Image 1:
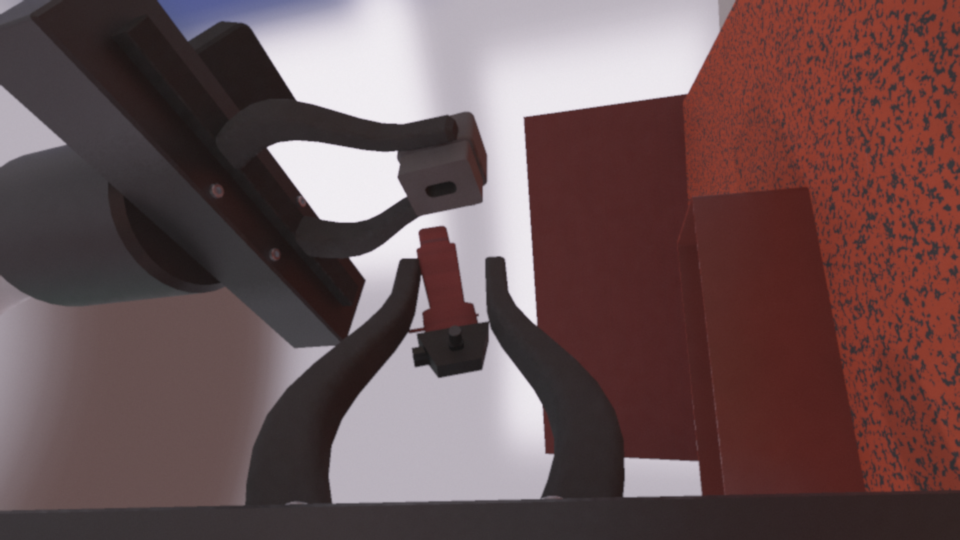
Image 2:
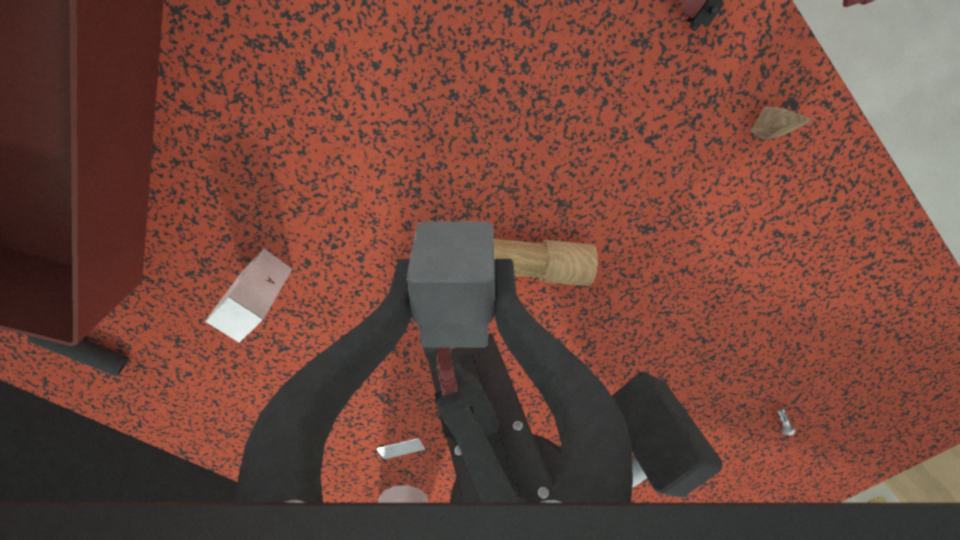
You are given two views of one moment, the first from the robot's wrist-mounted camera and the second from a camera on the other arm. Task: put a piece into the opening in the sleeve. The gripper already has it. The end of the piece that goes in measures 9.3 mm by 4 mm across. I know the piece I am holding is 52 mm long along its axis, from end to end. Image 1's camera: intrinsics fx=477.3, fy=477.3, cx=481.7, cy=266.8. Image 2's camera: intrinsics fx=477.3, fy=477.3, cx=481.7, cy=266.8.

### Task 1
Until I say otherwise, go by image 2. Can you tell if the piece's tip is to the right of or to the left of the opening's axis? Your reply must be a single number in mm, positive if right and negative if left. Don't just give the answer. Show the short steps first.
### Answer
Tip at (444, 358), opening at (456, 317)
Gap along the axis ≈ 14.8 mm
Pushed straight in, it lands at (442, 325)
Its miss has a component of 14.4 px left
Scale that way ≈ 3.37 px/mm
Offset = 14.4 / 3.37 = 4.3 mm
=> -4.3
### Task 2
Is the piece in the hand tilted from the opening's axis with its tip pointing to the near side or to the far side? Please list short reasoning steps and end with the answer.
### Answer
Tip at (444, 358)
20 mm back along its center line: (447, 386)
If it were straight, that would be at (447, 397)
The difference has a component of 10.3 px to the far side
At about 2.39 px/mm, that's 10.3 / 2.39 = 4.3 mm
Its tail end leans asin(4.3 / 20) = 12° that way, so its tip points to the near side
=> Near side
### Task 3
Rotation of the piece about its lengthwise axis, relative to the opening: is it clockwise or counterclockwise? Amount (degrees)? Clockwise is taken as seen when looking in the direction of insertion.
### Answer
Clockwise, 16 degrees
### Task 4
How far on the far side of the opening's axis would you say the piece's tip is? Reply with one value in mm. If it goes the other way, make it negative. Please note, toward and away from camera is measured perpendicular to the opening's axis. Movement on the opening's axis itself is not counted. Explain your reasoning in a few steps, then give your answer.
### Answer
Image 2: tip at (444, 358), opening at (456, 317)
Image 1: tip at (432, 231), opening at (441, 189)
Let g be the gap along the axis, d the offset away from image 2's camera, and s the offset to the right in image 2
s ≈ -4.3 mm
In image 2 it looks 12.7 mm out along the axis: 0.72 g - 0.7 d - 0.01 s = 12.7
In image 1 it looks -1.4 mm across the axis (right is positive): 0.95 d - 0.32 s = -1.4
Solving: g = 14.7 mm, d = -2.9 mm
=> -2.9
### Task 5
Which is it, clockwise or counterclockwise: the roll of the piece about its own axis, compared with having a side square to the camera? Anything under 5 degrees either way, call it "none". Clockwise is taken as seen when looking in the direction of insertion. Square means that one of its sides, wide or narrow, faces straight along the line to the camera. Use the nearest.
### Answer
Clockwise
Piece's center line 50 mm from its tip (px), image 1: (458, 362)
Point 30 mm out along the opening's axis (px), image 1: (434, 256)
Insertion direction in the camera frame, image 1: [0.01, -0.76, 0.65]
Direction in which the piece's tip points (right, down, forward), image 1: [-0.20, -0.70, 0.68]
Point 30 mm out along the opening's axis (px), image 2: (459, 380)
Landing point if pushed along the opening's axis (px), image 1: (435, 200)
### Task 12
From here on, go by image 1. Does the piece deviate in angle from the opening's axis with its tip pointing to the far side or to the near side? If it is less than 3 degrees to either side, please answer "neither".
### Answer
Far side
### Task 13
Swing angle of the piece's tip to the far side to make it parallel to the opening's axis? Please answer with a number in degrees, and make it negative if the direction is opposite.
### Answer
-5
